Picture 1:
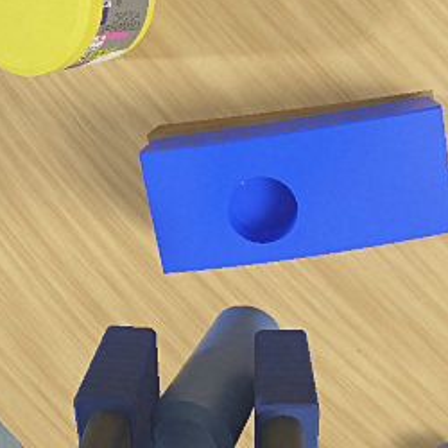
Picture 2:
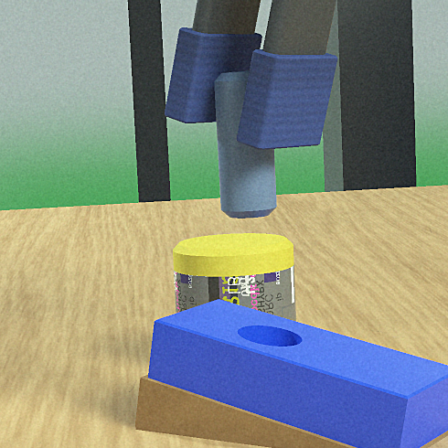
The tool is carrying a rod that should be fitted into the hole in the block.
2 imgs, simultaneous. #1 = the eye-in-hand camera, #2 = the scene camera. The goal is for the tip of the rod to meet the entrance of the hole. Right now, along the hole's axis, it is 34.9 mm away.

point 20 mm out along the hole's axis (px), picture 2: x=279, y=264
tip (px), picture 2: x=249, y=215
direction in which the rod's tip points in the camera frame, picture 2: [0.07, 0.99, 0.15]
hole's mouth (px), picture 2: x=269, y=335
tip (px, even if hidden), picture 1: x=249, y=331

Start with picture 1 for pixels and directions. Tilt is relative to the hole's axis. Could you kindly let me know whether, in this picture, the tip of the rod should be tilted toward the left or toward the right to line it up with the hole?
The tip should be tilted toward the left.

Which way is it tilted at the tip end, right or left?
right
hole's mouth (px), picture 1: x=262, y=210
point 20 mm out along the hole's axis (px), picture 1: x=257, y=238
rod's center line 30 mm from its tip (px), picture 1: x=199, y=417

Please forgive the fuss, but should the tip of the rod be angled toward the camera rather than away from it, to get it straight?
No

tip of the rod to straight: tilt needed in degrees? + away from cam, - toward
+4°

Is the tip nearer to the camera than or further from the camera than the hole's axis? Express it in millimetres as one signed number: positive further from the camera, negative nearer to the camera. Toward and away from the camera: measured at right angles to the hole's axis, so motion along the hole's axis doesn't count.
14.8
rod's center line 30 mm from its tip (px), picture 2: x=243, y=98
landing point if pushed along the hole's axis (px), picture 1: x=260, y=265
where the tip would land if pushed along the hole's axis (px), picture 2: x=232, y=343

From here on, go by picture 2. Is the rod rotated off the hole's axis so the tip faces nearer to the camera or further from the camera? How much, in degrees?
nearer, 5 deg
